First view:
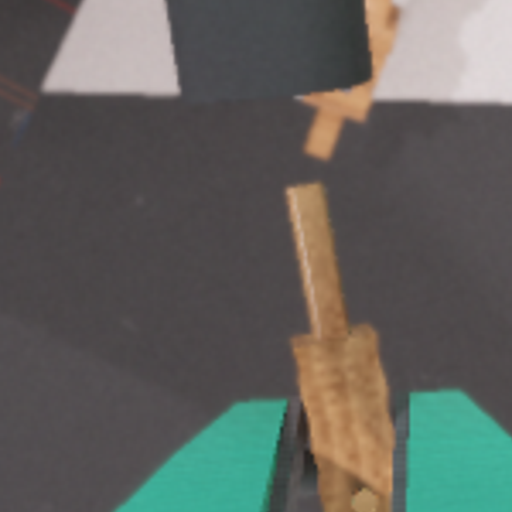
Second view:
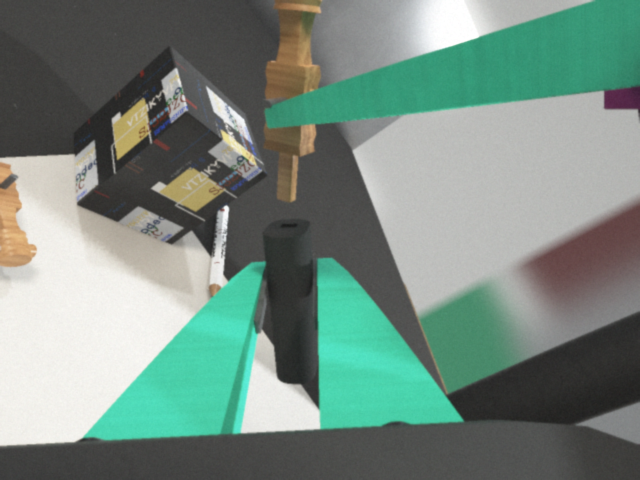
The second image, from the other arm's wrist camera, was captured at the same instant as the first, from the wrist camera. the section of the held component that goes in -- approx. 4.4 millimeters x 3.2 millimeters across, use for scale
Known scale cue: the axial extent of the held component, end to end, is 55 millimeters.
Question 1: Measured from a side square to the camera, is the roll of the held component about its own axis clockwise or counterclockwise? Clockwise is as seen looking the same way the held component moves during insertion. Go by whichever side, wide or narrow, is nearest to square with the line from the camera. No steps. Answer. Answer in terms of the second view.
Clockwise
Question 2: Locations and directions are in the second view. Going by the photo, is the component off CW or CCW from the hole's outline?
It's off 20° CW.
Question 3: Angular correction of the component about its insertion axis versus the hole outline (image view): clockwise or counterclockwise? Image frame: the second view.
counterclockwise
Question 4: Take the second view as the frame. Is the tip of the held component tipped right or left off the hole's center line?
Left
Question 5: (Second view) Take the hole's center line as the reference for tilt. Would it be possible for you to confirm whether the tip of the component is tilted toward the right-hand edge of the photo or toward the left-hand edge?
It is tilted toward the left-hand edge.
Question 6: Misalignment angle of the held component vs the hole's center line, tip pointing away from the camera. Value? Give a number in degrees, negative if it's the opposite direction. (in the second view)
7
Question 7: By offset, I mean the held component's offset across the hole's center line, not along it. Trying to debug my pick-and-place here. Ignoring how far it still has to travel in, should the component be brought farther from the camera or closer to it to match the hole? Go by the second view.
Farther
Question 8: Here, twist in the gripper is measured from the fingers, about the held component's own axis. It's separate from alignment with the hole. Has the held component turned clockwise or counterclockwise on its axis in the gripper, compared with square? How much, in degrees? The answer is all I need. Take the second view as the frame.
8° clockwise
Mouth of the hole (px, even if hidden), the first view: (260, 92)
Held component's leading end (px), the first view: (304, 185)
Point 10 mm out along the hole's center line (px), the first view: (276, 204)
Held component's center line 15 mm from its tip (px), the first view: (335, 352)
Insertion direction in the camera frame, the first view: [-0.11, -0.95, -0.29]
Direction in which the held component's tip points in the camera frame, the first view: [-0.17, -0.98, -0.13]
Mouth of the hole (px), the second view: (289, 225)
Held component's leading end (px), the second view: (286, 199)
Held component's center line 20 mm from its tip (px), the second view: (290, 123)
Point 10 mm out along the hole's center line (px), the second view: (286, 190)
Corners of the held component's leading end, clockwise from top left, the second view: (275, 198), (282, 195), (296, 199), (289, 202)
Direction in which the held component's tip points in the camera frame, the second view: [-0.09, 0.89, 0.45]
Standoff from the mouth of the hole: 8.4 mm
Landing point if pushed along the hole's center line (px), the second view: (288, 228)
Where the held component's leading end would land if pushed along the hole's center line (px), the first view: (291, 89)
